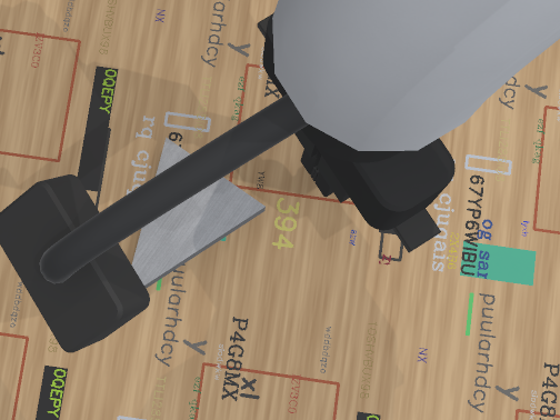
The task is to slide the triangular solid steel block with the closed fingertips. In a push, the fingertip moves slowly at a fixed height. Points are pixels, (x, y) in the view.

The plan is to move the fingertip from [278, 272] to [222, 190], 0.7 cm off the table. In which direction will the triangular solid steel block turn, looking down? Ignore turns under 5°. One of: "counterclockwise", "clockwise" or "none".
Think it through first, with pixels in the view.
In the view, it goes mostly up.
The center of mass is at [185, 216].
The push's line passes right of the center of mass.
Pushing up, right of the center of mass, turns it counterclockwise.
Answer: counterclockwise
